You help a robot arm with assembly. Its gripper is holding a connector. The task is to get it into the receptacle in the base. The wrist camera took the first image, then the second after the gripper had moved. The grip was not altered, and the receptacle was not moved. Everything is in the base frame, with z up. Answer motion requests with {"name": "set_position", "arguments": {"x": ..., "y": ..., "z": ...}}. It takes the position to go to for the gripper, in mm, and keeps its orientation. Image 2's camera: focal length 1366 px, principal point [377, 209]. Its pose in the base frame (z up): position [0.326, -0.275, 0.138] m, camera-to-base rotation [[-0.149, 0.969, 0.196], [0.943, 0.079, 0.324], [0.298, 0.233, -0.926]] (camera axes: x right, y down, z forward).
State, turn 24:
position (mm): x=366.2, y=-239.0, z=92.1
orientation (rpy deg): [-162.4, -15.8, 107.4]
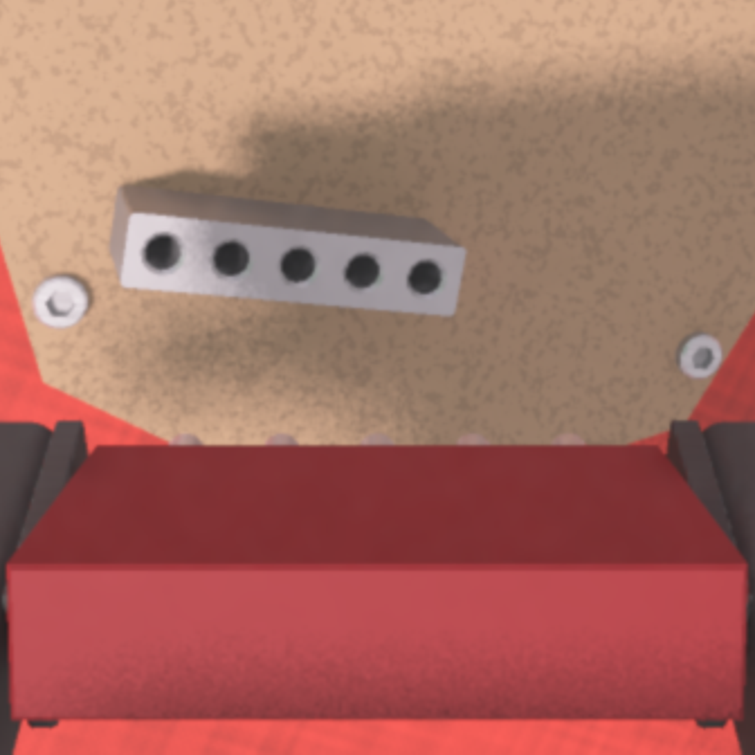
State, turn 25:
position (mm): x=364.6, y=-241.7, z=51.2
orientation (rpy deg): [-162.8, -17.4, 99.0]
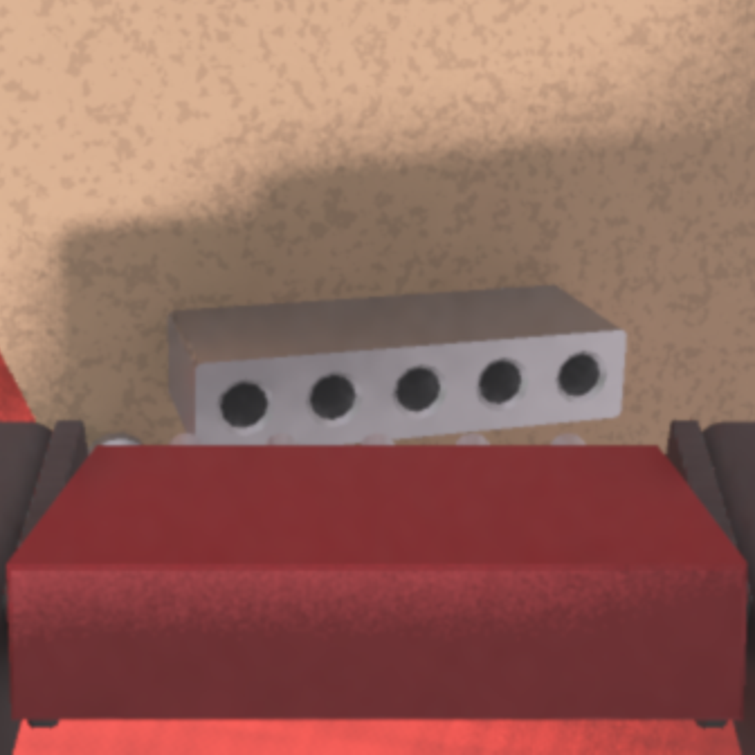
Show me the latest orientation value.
[-162.8, -17.4, 99.0]
